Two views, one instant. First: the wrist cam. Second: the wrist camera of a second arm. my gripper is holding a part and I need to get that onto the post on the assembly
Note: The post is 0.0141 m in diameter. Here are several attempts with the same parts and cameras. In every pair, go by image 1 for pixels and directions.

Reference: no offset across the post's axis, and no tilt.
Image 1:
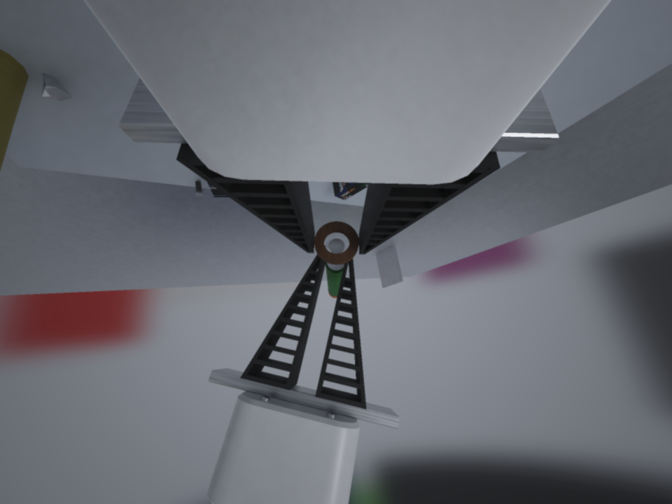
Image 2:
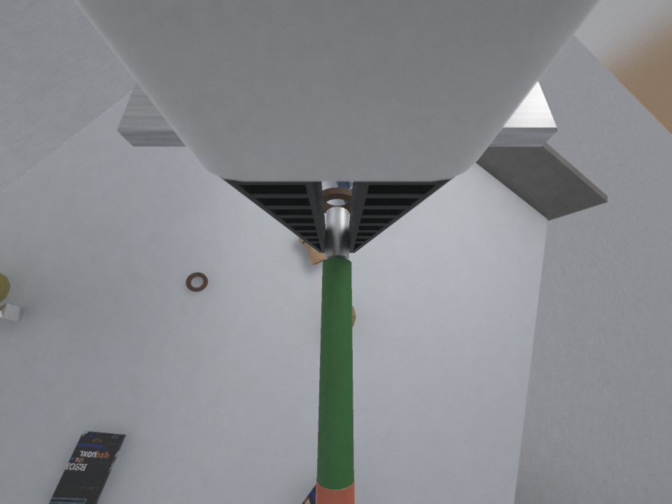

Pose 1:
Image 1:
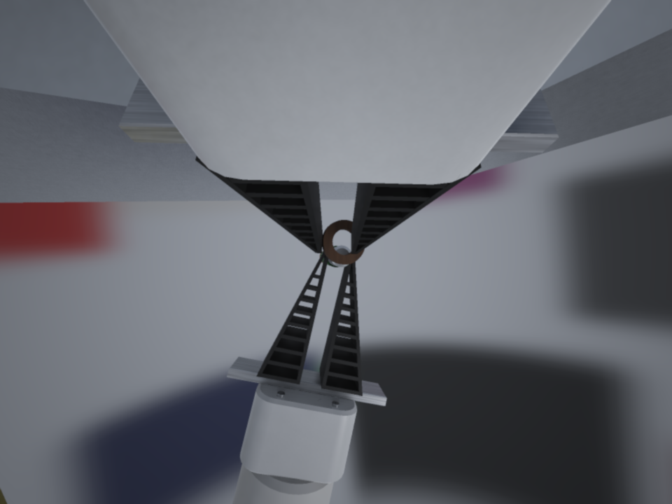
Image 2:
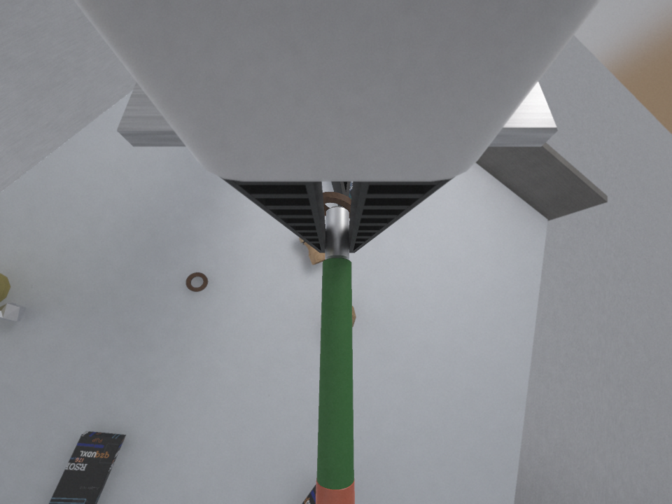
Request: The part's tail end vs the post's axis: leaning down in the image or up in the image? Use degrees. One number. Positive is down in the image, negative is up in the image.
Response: 1

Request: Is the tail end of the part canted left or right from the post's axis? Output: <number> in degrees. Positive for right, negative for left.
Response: 12

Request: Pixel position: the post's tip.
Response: [341, 256]

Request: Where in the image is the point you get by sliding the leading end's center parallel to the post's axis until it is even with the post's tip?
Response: [341, 242]

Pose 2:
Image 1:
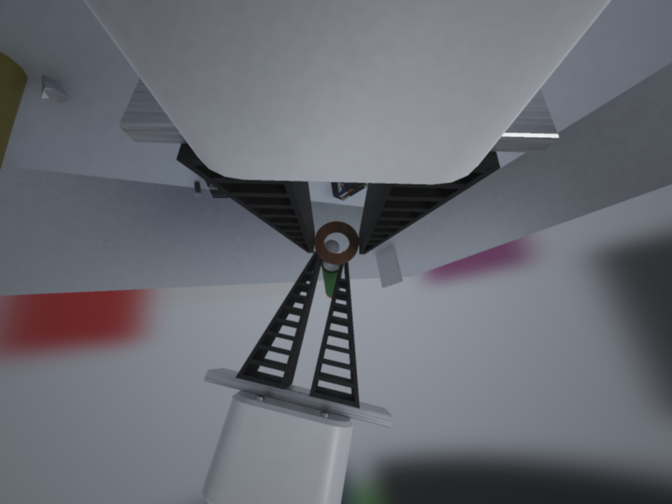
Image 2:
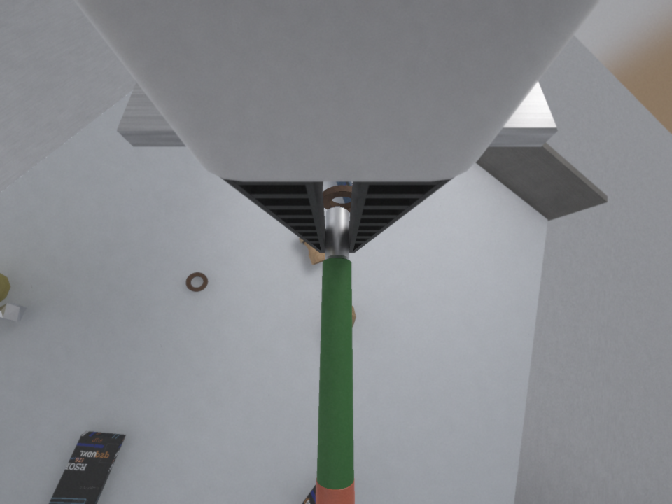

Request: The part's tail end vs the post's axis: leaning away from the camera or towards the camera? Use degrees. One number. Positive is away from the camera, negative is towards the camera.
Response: 0

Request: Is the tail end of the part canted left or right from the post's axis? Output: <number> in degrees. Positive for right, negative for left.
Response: 0

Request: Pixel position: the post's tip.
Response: [331, 247]

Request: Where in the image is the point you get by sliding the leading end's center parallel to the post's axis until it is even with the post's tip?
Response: [336, 247]

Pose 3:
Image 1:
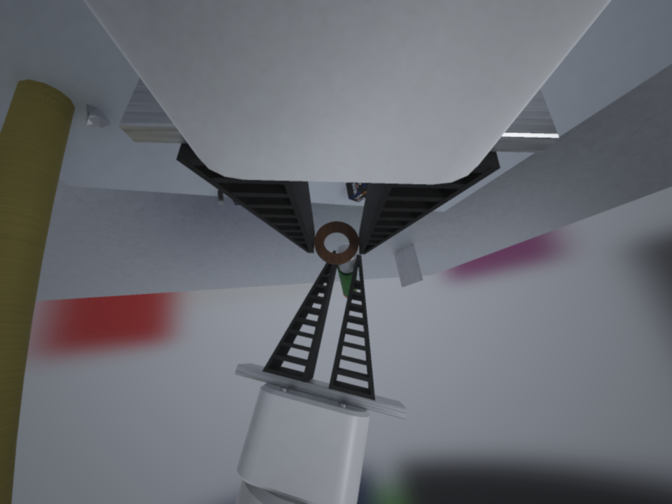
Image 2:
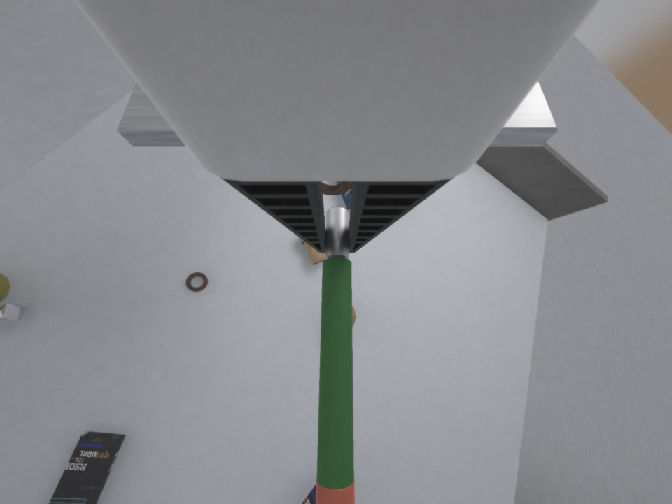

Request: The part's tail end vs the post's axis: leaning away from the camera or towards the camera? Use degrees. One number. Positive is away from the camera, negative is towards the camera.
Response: -1

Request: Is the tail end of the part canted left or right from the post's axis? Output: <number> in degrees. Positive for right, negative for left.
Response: 4

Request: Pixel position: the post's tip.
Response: [345, 251]

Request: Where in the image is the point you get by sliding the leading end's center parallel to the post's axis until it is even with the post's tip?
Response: [338, 253]

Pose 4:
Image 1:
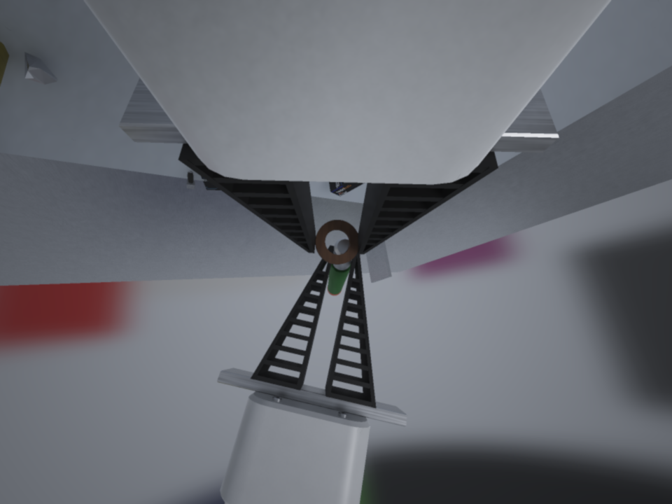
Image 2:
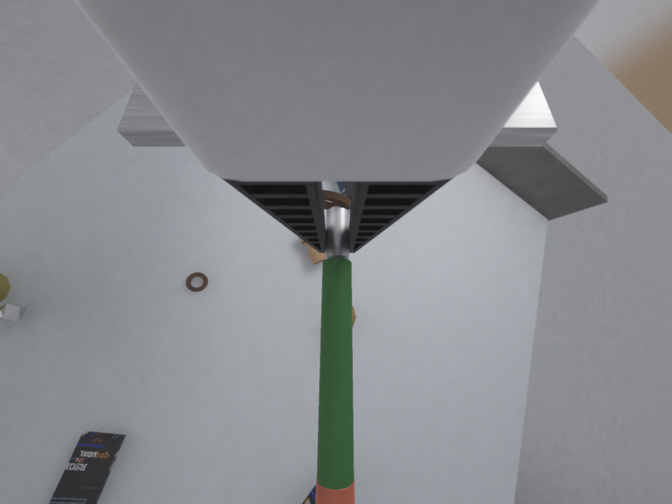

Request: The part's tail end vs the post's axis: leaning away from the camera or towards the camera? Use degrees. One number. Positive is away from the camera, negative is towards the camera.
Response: -13

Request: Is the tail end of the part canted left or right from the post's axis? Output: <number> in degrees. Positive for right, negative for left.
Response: 10

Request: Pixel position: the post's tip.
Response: [345, 246]

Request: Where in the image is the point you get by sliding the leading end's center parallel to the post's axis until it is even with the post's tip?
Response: [336, 244]

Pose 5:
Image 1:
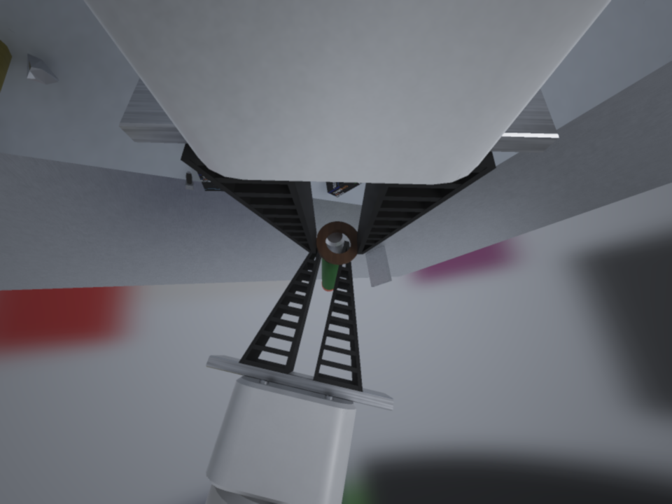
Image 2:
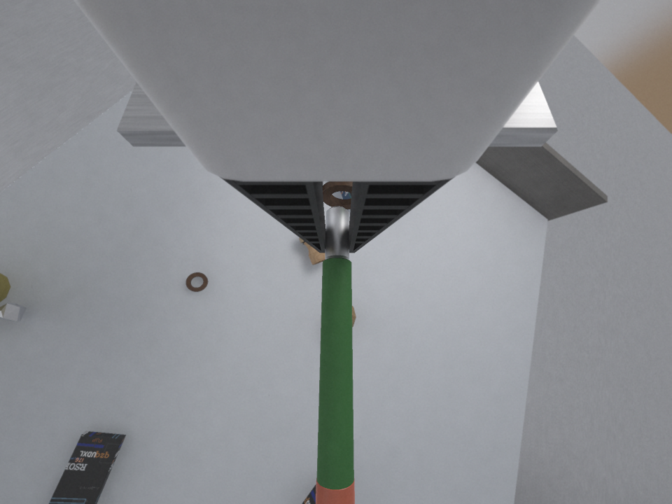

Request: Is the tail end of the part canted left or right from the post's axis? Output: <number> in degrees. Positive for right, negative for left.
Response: 4

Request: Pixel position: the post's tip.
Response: [334, 235]

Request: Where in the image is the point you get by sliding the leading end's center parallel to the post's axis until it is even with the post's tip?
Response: [337, 246]
